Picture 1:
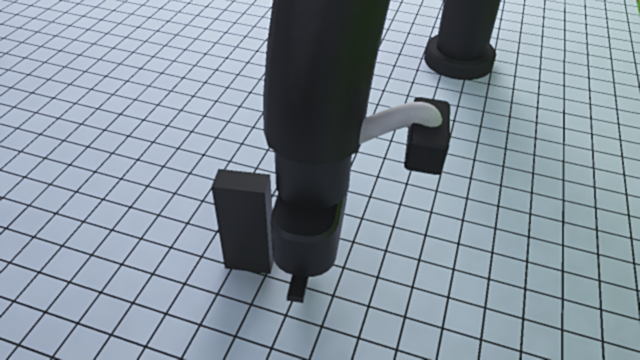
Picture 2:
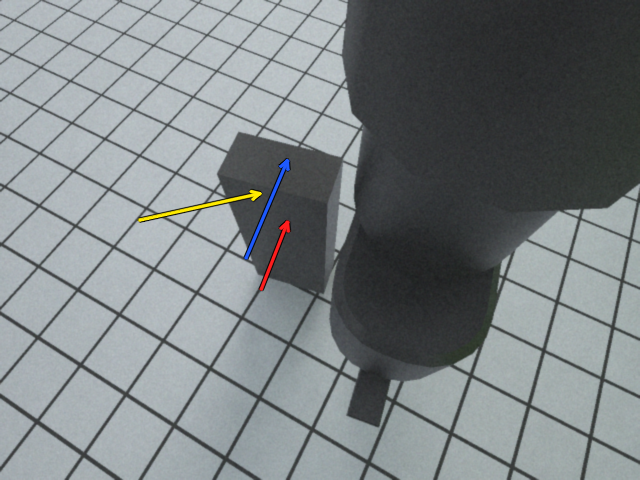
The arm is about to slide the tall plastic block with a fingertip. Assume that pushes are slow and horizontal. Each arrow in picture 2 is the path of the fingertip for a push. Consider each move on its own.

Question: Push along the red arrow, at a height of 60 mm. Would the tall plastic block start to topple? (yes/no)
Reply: yes

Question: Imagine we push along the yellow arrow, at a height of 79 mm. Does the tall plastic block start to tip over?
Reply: Yes
